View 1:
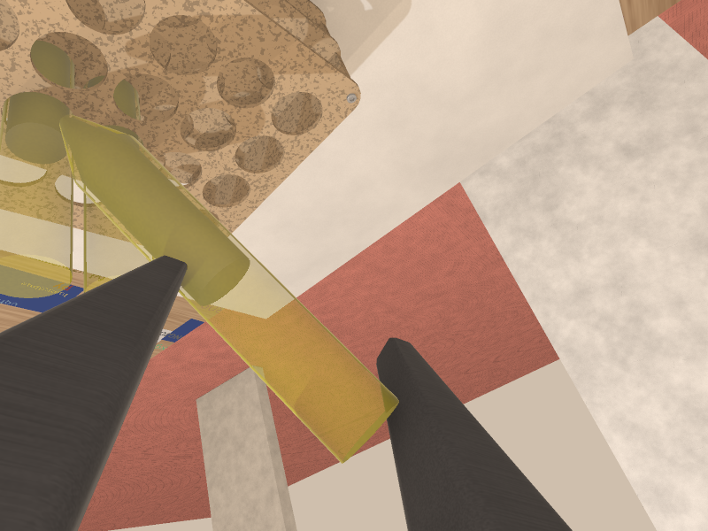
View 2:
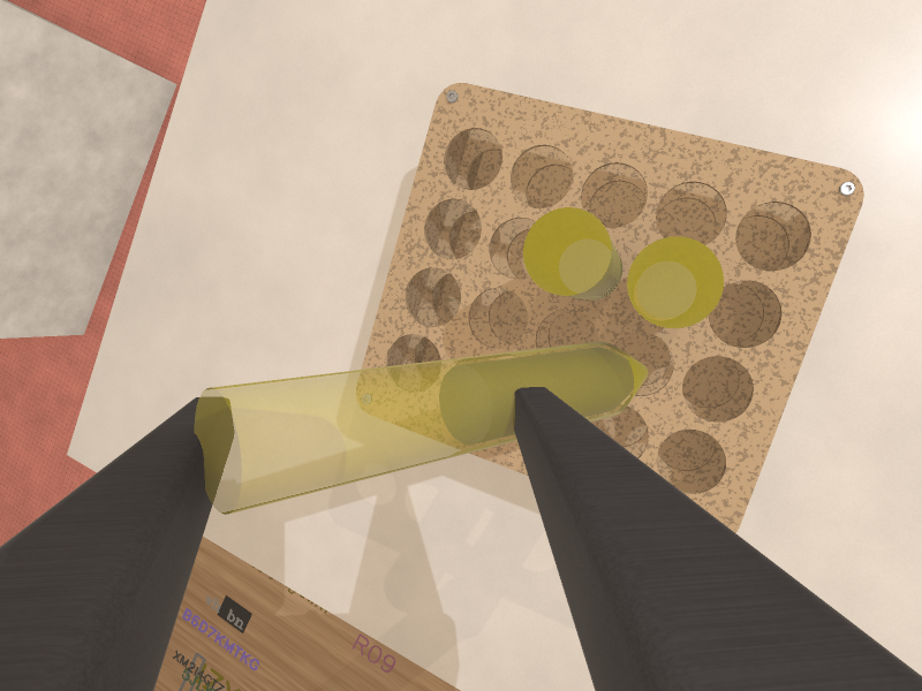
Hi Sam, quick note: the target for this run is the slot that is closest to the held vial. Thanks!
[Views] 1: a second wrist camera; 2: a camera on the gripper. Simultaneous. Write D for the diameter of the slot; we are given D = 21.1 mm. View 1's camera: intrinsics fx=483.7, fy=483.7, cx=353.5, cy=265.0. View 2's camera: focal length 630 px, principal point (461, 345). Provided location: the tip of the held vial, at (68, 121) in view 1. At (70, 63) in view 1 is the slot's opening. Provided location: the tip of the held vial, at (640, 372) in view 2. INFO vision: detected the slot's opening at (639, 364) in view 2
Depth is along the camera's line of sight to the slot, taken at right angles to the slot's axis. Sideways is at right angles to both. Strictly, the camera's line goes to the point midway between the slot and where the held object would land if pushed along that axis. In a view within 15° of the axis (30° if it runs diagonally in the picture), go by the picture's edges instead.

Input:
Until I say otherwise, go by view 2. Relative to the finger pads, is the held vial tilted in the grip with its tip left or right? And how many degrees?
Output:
56 degrees right
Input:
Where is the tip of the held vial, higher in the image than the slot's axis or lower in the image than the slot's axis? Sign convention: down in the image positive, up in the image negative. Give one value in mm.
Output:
0
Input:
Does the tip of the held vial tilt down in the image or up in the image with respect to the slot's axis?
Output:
up
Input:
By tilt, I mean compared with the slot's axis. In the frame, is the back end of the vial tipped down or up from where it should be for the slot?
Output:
down
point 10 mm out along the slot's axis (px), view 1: (69, 83)
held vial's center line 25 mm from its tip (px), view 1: (124, 179)
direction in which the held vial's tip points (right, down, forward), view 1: [-0.71, -0.68, 0.17]
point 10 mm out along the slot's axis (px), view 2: (639, 366)
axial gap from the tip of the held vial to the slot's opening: 28 mm
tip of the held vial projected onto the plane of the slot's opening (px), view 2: (640, 364)
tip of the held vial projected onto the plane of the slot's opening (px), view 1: (69, 63)
